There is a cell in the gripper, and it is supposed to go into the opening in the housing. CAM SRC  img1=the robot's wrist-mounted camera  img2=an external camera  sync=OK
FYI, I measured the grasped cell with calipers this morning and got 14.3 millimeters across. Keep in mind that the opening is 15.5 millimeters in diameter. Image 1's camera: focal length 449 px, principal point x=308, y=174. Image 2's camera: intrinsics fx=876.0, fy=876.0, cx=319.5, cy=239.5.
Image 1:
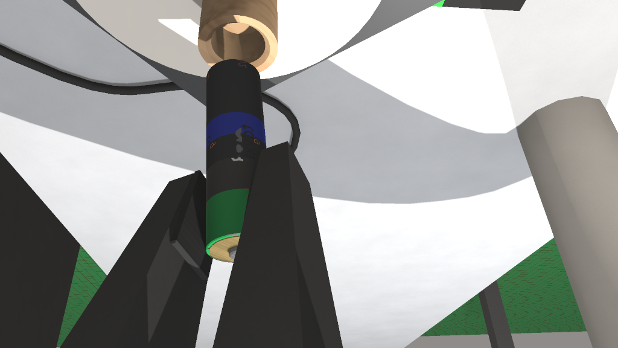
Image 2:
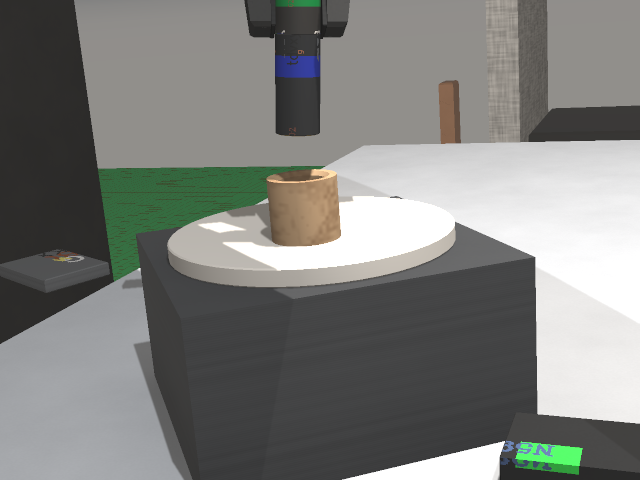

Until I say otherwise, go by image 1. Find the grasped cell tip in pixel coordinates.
x=233, y=78
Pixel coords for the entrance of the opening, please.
x=238, y=47
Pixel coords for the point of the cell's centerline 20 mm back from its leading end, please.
x=236, y=136
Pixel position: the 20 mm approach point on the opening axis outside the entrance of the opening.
x=235, y=101
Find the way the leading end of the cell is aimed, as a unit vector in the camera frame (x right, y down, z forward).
[-0.12, -0.83, 0.55]
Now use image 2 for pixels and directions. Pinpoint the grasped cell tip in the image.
x=297, y=133
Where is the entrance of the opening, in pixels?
x=301, y=175
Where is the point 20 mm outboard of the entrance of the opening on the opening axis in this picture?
x=296, y=113
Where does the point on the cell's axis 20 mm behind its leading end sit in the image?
x=297, y=70
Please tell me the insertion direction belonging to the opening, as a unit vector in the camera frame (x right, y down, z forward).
[0.08, 0.96, 0.25]
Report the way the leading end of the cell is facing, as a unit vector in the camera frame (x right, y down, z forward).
[-0.01, 0.97, 0.24]
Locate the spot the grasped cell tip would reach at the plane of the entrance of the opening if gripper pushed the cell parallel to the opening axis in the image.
x=301, y=175
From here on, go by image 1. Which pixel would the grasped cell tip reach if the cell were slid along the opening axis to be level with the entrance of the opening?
x=235, y=43
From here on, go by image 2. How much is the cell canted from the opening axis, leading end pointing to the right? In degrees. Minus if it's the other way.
-5
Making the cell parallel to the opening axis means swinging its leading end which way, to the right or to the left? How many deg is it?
5° right
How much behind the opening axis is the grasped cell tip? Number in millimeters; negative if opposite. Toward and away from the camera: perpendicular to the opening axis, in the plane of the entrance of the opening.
2
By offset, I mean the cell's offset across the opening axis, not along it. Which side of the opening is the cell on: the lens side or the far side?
the far side
